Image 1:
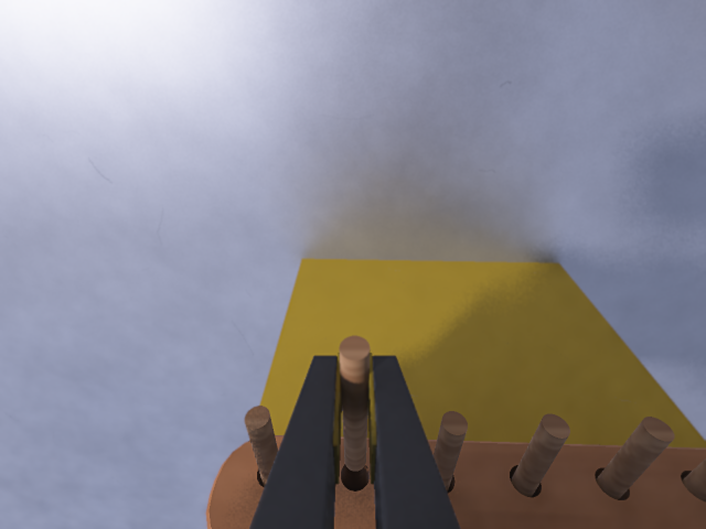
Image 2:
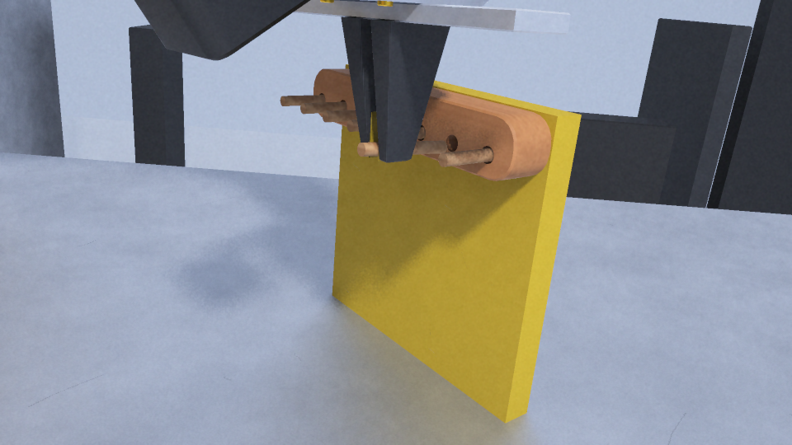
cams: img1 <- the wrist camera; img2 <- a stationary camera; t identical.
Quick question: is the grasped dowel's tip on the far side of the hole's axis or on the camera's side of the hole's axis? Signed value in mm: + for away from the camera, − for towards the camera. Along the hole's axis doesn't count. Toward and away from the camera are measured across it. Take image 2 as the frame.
0.3

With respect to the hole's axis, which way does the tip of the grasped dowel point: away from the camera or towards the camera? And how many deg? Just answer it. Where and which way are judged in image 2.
Away, 1°

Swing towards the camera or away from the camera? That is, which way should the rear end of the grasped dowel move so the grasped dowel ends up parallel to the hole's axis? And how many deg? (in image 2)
Away, 1°

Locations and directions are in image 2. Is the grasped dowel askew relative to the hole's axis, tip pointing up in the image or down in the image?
Down

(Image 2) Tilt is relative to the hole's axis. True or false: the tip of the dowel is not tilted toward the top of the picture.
True
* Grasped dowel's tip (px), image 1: (355, 459)
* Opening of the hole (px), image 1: (355, 474)
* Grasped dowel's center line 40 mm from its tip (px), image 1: (354, 347)
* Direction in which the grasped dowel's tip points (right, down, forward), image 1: [0.00, 0.81, 0.58]
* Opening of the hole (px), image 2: (451, 143)
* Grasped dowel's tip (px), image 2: (442, 147)
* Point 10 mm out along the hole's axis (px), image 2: (433, 145)
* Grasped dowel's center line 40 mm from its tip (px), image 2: (361, 149)
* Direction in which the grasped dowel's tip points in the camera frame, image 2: [0.78, -0.10, 0.62]
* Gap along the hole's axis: 4.8 mm
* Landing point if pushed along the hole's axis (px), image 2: (451, 146)
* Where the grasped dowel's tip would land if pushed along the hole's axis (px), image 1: (355, 469)
